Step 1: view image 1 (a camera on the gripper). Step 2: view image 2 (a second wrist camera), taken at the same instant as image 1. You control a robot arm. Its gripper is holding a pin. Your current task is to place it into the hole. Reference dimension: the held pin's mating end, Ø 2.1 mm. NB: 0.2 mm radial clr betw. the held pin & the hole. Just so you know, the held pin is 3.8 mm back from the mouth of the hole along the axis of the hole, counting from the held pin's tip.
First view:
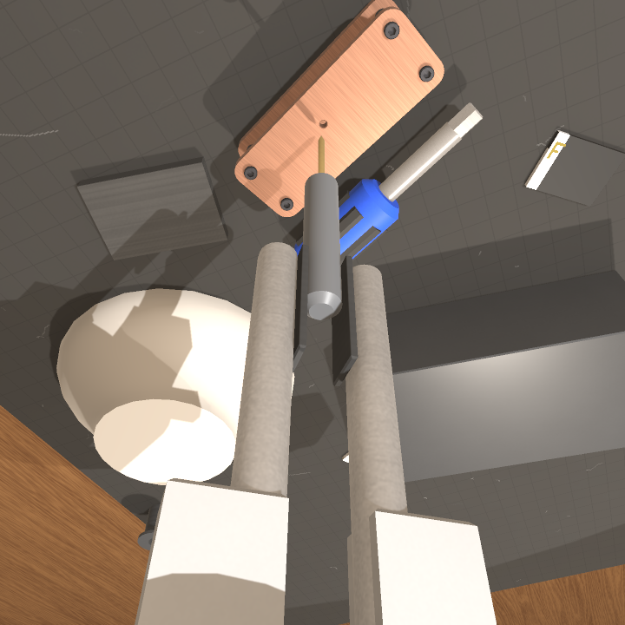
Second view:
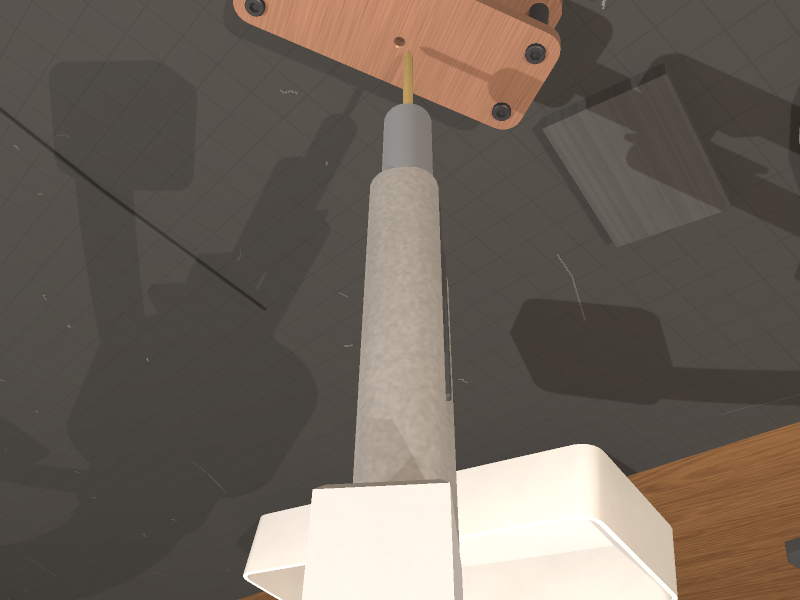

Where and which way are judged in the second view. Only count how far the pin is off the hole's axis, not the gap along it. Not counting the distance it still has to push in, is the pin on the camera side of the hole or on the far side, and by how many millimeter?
On the camera side, 1.0 mm.

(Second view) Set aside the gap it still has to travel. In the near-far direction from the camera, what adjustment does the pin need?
Move it farther from the camera.

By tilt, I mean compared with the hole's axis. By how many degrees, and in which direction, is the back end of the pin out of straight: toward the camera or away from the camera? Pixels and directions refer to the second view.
2.8°, toward the camera

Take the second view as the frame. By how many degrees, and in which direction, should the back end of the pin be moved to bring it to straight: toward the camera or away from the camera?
2.8°, away from the camera

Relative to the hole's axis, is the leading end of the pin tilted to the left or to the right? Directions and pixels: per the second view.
left
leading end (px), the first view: (321, 136)
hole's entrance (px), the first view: (323, 124)
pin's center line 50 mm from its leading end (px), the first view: (321, 230)
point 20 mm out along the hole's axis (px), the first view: (327, 147)
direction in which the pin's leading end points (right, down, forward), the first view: [0.01, -0.74, 0.68]
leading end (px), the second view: (408, 50)
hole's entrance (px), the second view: (399, 42)
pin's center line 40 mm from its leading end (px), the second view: (407, 154)
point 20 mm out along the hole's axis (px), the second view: (385, 88)
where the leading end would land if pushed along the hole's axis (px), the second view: (410, 42)
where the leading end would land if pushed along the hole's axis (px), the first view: (320, 131)

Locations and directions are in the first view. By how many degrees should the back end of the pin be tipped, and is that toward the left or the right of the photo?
4.2°, toward the right.
